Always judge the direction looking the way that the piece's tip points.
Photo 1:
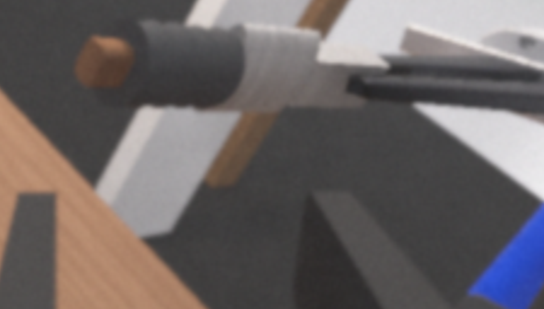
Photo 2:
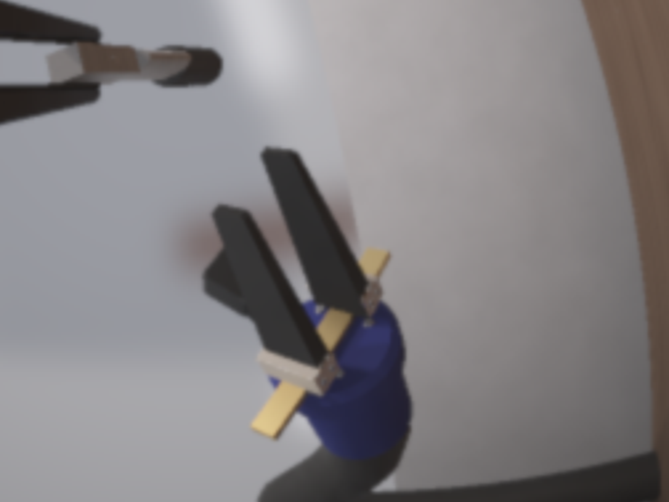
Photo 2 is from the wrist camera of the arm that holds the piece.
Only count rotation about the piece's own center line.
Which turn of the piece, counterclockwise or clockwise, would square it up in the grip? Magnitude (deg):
Clockwise, 18°
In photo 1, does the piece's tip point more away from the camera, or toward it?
Toward
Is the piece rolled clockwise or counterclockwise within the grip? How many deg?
Counterclockwise, 18°
